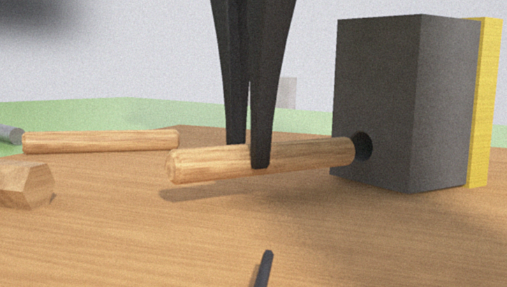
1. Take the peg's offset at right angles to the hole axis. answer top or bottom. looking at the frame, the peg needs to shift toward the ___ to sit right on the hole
top

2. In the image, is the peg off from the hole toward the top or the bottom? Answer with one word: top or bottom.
bottom

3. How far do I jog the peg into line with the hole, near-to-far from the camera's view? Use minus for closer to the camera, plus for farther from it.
-1.7 mm
